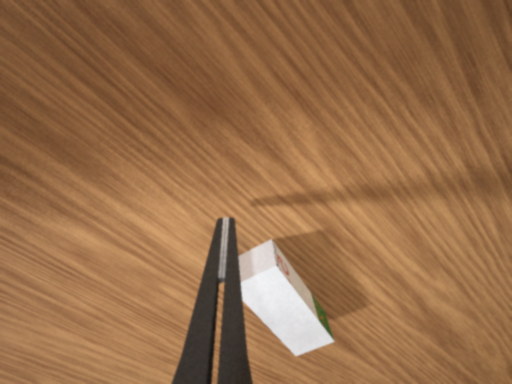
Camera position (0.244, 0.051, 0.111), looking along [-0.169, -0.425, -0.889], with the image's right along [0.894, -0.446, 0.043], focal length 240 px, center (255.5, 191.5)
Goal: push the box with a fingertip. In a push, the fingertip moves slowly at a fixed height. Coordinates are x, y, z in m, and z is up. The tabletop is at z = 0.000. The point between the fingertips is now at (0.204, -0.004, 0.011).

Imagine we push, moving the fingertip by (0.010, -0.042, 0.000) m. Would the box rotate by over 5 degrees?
Yes.
